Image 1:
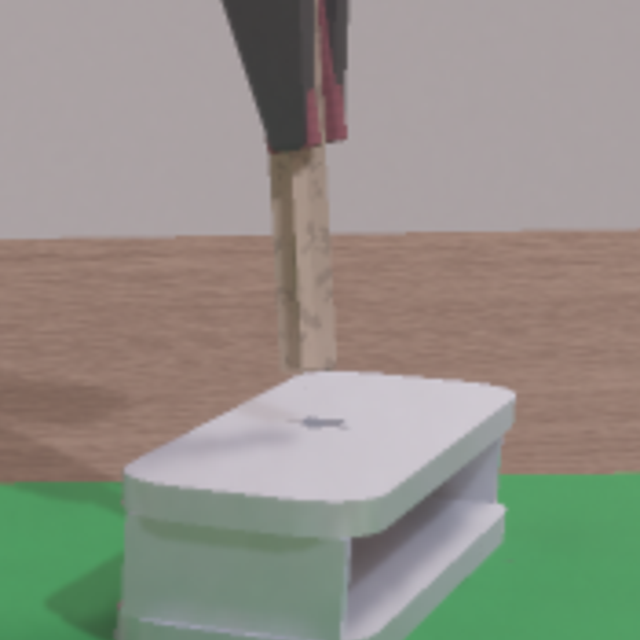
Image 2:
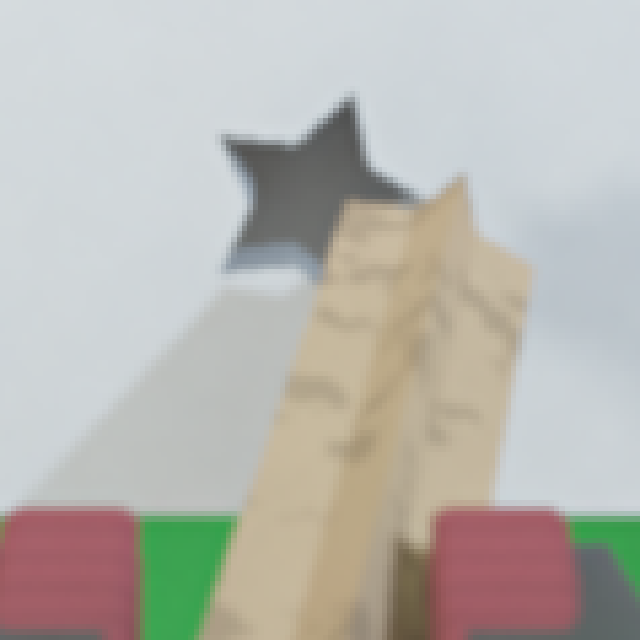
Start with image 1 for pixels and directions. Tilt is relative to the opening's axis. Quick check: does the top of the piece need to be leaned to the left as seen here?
No.

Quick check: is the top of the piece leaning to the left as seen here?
Yes.

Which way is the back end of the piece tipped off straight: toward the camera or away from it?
The back end is tipped away from the camera.

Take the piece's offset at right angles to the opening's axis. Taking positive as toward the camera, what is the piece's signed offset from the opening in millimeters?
+5.5 mm

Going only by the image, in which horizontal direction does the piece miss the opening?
Leftward

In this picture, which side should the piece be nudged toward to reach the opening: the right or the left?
It should be nudged toward the right.
